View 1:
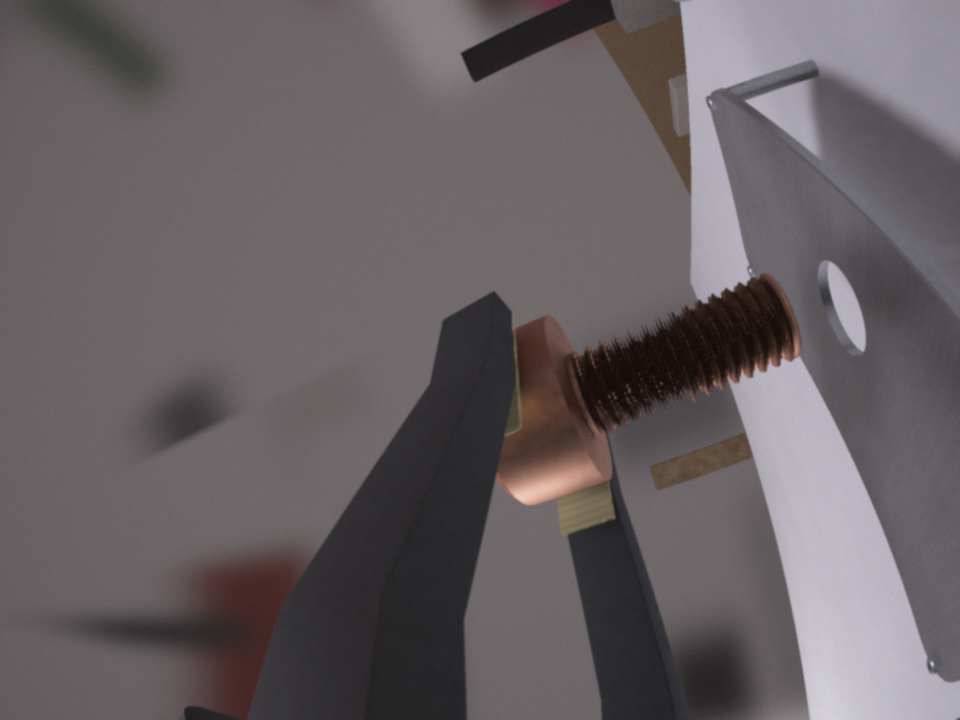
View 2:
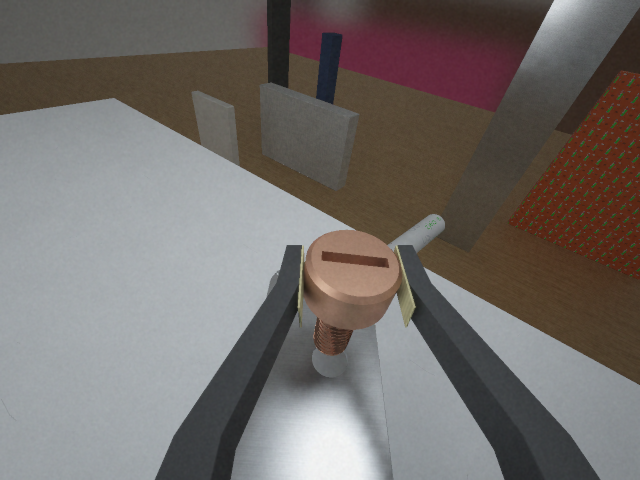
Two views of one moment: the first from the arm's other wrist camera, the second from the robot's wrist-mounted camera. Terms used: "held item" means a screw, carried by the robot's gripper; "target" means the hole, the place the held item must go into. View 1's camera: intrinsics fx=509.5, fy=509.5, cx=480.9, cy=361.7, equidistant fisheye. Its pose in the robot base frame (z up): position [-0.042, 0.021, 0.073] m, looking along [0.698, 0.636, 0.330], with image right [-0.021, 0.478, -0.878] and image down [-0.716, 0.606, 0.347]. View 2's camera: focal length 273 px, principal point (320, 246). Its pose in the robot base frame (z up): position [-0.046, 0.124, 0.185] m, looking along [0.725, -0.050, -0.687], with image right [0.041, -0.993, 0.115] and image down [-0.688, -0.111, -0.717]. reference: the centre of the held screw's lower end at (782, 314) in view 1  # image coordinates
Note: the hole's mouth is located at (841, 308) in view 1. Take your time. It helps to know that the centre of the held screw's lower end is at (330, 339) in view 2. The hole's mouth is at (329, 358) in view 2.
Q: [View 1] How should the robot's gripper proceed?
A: Move the screw 3.5 mm down in the image and 4.7 mm towards the camera. Then slide it straight in.
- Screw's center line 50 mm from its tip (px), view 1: (569, 400)
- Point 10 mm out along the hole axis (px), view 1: (800, 325)
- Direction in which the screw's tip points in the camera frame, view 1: [0.88, -0.37, -0.31]
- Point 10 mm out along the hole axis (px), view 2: (332, 350)
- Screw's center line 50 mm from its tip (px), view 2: (347, 285)
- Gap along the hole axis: 11.7 mm
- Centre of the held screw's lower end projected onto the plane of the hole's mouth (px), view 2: (327, 348)
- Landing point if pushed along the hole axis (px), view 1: (828, 295)
